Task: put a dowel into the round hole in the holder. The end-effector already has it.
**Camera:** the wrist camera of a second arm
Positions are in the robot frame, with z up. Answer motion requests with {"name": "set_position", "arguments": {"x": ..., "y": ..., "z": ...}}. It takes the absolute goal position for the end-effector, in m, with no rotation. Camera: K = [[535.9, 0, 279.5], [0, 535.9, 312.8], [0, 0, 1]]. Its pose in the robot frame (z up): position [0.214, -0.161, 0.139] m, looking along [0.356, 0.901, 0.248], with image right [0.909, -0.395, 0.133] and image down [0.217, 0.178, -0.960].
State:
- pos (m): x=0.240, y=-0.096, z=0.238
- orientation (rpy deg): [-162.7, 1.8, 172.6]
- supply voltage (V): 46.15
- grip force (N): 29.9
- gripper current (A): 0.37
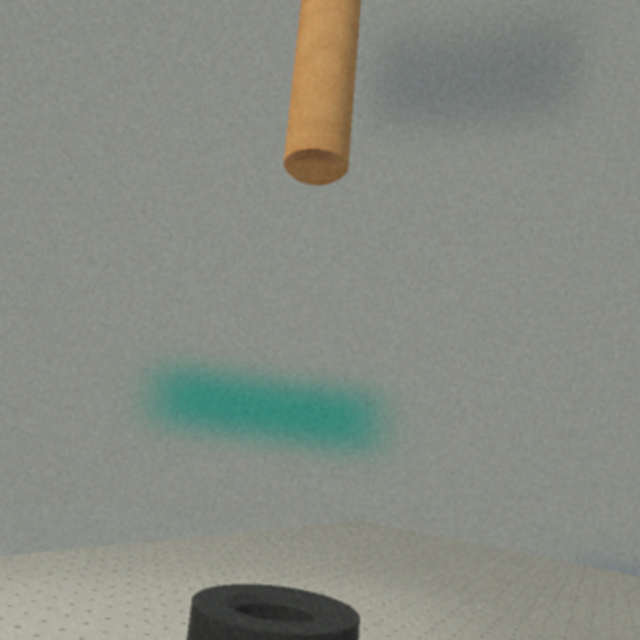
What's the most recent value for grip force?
29.9 N
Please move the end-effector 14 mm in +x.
{"name": "set_position", "arguments": {"x": 0.254, "y": -0.096, "z": 0.238}}
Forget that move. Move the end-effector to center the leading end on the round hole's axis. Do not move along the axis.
{"name": "set_position", "arguments": {"x": 0.240, "y": -0.096, "z": 0.238}}
